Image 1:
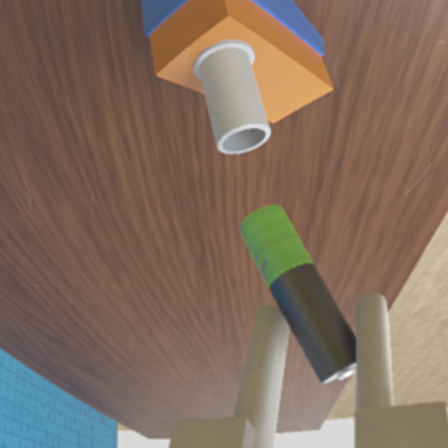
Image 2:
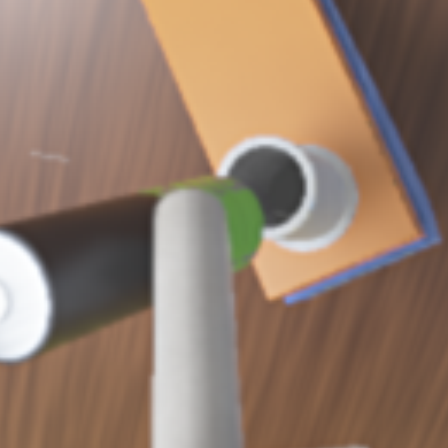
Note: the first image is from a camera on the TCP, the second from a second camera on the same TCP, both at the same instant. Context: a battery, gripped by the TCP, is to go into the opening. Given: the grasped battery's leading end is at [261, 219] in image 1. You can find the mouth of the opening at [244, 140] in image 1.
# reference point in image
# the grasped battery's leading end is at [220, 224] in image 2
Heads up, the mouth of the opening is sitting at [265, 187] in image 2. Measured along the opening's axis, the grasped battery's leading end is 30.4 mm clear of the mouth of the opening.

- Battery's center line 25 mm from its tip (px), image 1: [299, 291]
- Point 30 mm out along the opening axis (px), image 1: [268, 223]
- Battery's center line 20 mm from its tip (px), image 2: [148, 247]
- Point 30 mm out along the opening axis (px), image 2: [216, 174]
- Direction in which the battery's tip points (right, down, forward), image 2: [0.44, -0.19, 0.88]
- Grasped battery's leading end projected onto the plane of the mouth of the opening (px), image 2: [269, 228]
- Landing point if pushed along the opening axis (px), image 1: [235, 132]

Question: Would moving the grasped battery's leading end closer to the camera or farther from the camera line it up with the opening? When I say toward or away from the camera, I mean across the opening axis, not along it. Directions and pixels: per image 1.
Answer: Farther

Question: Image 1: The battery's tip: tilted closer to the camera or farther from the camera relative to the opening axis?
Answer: Farther

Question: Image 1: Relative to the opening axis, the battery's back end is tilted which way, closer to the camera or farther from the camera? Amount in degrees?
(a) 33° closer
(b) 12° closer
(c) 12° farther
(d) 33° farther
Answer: b

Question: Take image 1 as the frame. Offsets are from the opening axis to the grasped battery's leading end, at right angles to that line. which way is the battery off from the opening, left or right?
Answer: left

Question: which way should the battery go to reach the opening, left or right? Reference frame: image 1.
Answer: right

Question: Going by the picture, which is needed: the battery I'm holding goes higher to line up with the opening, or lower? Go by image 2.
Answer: higher
